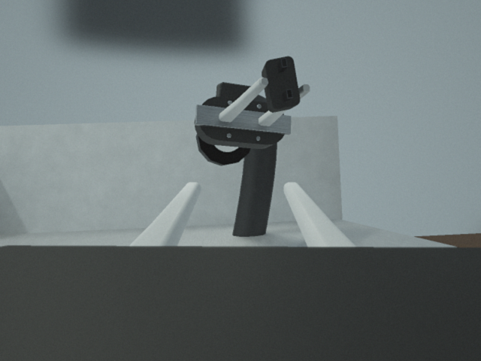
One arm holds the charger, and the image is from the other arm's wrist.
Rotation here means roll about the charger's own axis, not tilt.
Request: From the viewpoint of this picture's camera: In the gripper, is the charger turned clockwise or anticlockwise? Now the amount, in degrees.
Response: anticlockwise, 16 deg
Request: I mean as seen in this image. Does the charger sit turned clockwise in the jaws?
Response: no
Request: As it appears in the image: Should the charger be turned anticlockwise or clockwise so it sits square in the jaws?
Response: clockwise
